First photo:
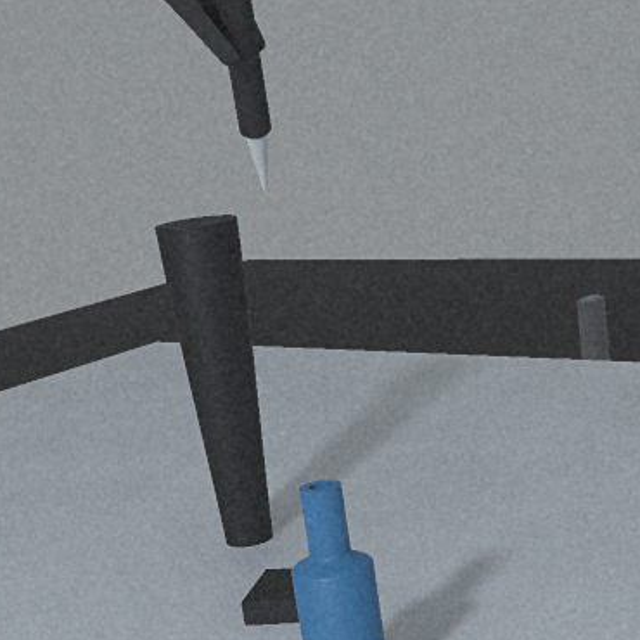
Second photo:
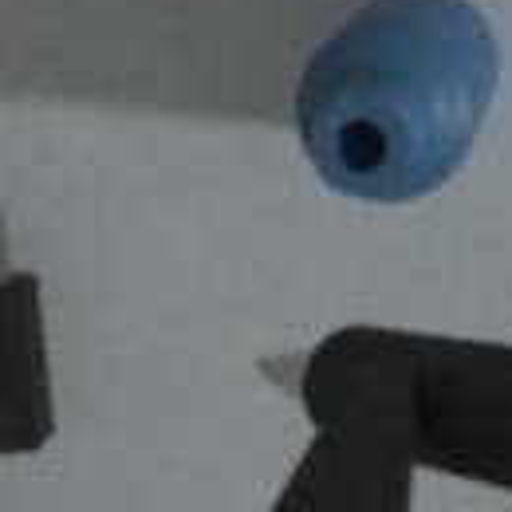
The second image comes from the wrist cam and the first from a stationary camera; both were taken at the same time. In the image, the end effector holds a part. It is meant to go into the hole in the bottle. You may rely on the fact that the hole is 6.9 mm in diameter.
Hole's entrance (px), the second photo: [360, 146]
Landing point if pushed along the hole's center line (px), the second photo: [389, 158]
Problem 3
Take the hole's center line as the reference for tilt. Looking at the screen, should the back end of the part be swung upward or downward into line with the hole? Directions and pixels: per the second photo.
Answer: downward
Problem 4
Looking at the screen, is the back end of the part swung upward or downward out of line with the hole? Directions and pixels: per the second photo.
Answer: upward
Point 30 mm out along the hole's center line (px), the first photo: [305, 387]
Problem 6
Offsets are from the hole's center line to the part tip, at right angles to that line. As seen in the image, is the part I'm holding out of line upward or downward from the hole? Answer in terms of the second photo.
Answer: downward
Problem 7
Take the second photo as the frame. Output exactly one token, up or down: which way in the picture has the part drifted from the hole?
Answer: down
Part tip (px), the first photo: [266, 191]
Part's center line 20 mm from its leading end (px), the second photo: [352, 384]
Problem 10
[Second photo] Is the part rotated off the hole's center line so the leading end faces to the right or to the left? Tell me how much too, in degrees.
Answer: 30° left
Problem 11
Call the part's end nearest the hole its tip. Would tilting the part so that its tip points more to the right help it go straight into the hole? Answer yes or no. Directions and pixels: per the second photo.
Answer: yes
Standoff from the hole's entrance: 86 mm
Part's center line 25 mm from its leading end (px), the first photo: [253, 115]
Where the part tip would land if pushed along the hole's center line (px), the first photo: [311, 490]
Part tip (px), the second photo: [259, 365]
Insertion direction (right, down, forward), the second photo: [0.07, -0.02, 1.00]
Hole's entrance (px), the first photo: [320, 486]
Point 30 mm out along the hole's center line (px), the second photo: [322, 199]
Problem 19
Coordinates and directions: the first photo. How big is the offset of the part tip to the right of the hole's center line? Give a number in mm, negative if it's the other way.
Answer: -3
